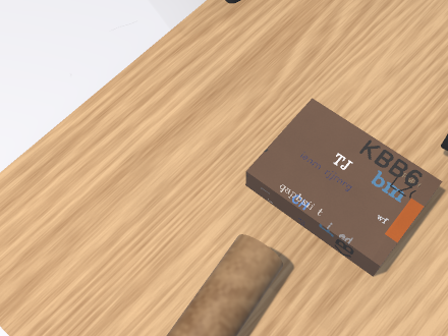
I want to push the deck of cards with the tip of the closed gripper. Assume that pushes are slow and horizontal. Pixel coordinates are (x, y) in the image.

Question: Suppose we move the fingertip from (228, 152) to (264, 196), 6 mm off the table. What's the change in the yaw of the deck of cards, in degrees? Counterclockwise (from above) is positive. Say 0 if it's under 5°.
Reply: 19
